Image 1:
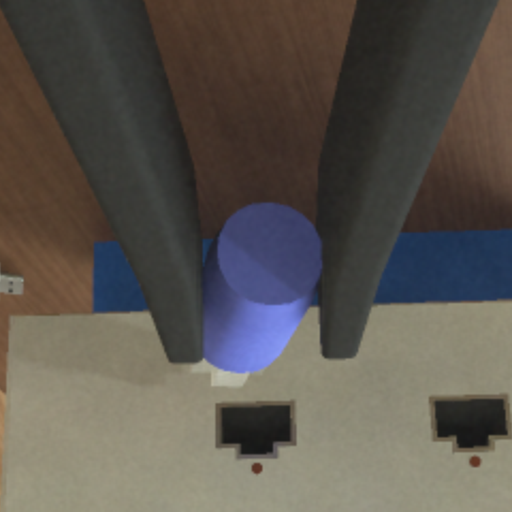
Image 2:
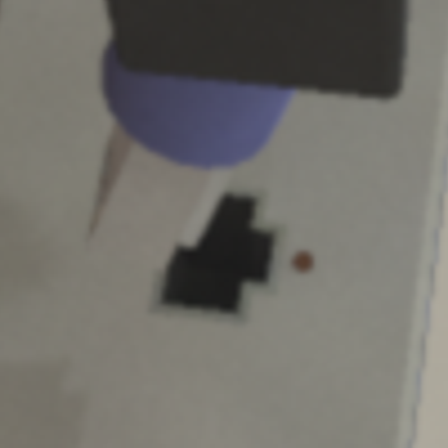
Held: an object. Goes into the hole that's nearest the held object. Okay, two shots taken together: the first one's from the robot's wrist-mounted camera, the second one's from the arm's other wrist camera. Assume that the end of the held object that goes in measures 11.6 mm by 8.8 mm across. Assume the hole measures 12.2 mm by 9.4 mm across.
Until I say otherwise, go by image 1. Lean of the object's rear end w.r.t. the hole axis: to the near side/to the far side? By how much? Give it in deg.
18° to the near side
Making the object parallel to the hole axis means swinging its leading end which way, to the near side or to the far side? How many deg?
18° to the near side
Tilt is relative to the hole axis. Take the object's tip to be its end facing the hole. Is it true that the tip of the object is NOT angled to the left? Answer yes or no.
no
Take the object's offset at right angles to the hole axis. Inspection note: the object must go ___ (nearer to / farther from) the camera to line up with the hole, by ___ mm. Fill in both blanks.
Nearer to, 6 mm
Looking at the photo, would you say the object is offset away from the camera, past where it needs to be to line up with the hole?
Yes
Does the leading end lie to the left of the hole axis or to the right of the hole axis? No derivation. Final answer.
left
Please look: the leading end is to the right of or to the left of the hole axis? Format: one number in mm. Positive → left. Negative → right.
4
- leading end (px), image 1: [226, 353]
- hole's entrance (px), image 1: [255, 424]
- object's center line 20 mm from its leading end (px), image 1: [242, 316]
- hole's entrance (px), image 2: [209, 250]
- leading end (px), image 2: [133, 206]
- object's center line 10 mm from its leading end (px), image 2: [168, 133]
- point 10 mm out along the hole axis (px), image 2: [206, 193]
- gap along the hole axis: 14 mm
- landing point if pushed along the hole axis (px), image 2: [142, 285]
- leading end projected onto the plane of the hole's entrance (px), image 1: [230, 397]
